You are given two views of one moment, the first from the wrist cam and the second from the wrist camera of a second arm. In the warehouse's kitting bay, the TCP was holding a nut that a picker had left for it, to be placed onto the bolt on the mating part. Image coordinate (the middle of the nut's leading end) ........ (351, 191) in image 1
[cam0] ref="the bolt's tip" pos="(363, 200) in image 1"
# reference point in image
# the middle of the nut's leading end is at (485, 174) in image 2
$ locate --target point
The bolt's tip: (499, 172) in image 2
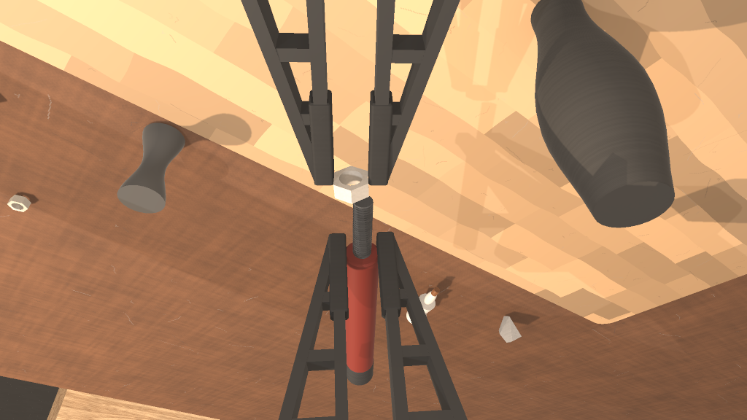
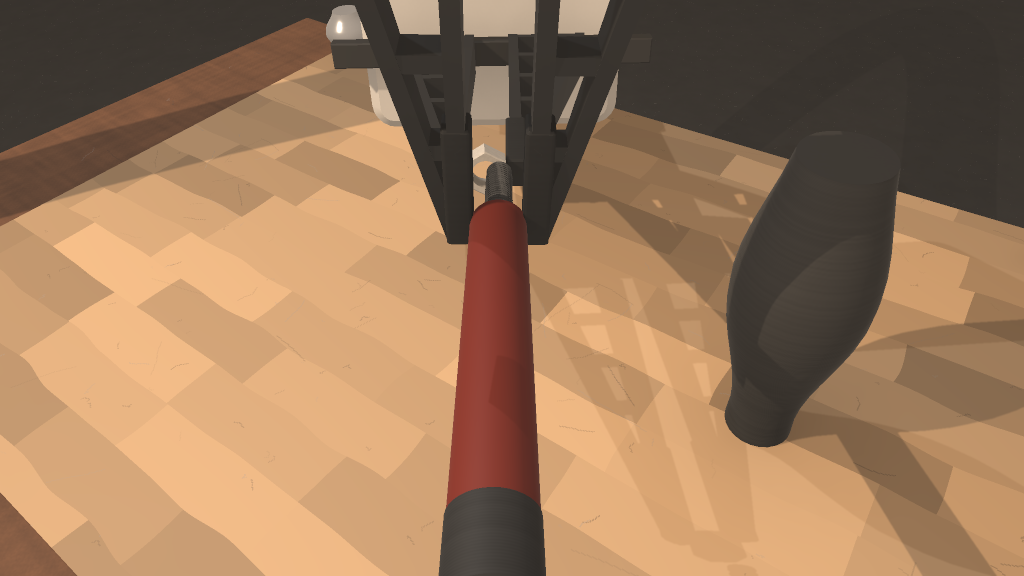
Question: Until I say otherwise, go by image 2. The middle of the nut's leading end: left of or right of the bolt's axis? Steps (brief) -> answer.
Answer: Leading end at (485, 174), bolt at (499, 172)
Gap along the axis ≈ 2.2 mm
Pushed straight on, it lands at (485, 178)
Its miss has a component of 13.7 px left
Scale that way ≈ 4.39 px/mm
Offset = 13.7 / 4.39 = 3.1 mm
=> left

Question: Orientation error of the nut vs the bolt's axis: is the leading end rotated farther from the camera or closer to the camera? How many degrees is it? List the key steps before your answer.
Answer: Leading end at (485, 174)
10 mm back along its center line: (484, 157)
If it were straight, that would be at (486, 155)
The difference has a component of 1.5 px farther from the camera
At about 3.8 px/mm, that's 1.5 / 3.8 = 0.4 mm
Its tail end leans asin(0.4 / 10) = 2° that way, so its leading end points closer to the camera
=> closer, 2°

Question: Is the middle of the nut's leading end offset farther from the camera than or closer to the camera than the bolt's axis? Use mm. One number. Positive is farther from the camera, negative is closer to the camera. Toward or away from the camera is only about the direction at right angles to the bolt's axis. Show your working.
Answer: Image 2: leading end at (485, 174), bolt at (499, 172)
Image 1: leading end at (351, 191), bolt at (363, 200)
Let g be the gap along the axis, d the offset away from image 2's camera, and s the offset to the right in image 2
s ≈ -3.1 mm
In image 2 it looks -0.4 mm out along the axis: 0.44 g - 0.9 d - 0.02 s = -0.4
In image 1 it looks 2.5 mm out along the axis: 0.73 g + 0.69 d + 0.07 s = 2.5
Solving: g = 2.2 mm, d = 1.6 mm
=> 1.6
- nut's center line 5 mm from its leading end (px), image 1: (350, 178)
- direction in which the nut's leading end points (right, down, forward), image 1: [0.03, 0.74, 0.68]
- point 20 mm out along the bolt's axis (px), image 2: (499, 137)
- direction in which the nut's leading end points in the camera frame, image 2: [0.06, 0.55, -0.83]
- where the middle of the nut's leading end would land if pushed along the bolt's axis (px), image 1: (351, 197)

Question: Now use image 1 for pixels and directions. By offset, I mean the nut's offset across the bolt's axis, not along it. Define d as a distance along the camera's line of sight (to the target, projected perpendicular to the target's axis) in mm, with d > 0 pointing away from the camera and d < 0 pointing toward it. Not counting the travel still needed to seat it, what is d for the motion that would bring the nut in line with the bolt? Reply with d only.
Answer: -1.4
